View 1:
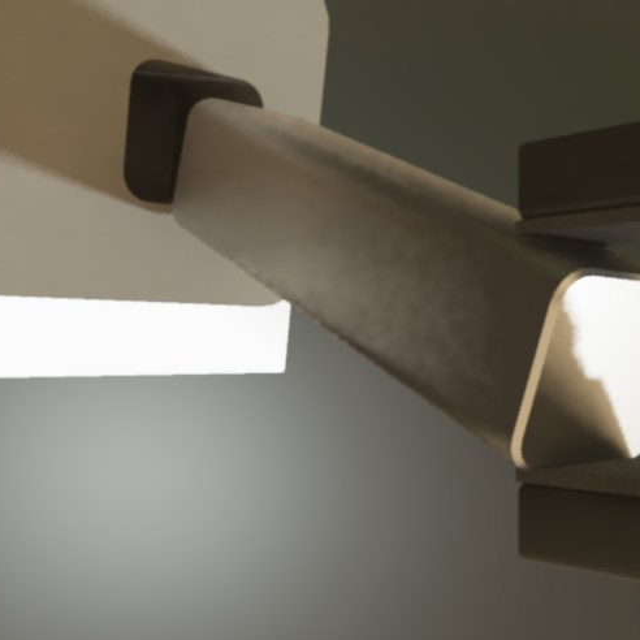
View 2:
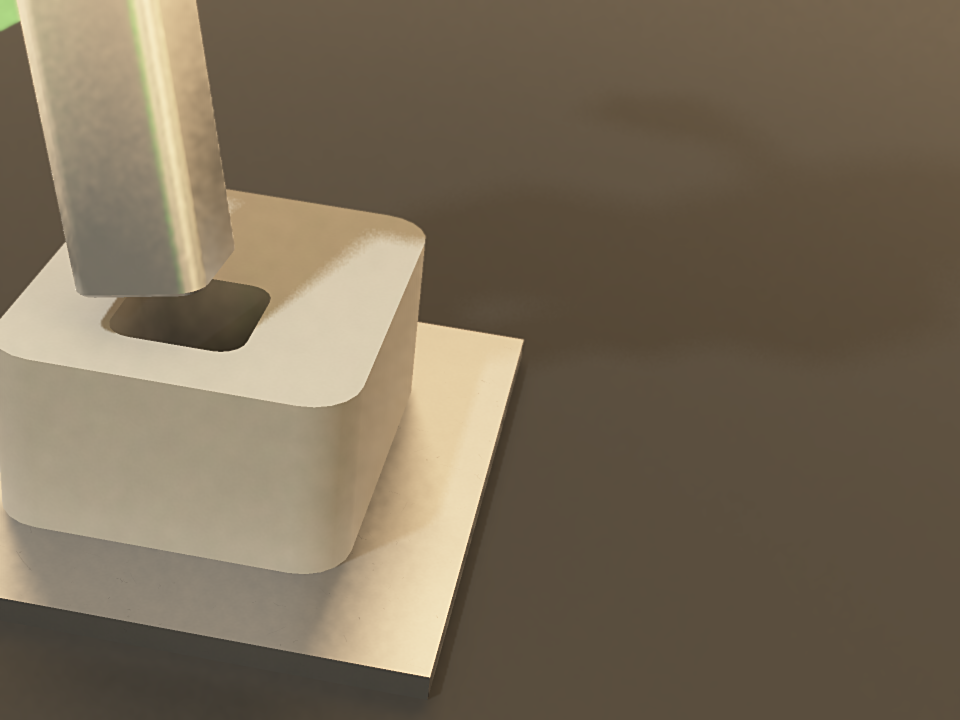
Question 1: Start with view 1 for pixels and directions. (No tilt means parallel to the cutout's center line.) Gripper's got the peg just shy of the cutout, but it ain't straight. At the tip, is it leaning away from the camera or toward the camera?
Away
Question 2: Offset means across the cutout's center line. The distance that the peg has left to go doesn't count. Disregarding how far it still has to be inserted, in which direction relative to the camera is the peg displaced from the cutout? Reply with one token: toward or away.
away
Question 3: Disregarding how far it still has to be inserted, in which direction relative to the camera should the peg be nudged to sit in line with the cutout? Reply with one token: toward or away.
toward
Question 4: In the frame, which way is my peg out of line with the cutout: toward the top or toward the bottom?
bottom
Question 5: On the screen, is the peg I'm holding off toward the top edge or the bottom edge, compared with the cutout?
bottom
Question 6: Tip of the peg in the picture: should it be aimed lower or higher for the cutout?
lower
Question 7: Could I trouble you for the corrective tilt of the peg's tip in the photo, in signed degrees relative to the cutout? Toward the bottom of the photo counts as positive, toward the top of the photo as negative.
+11°
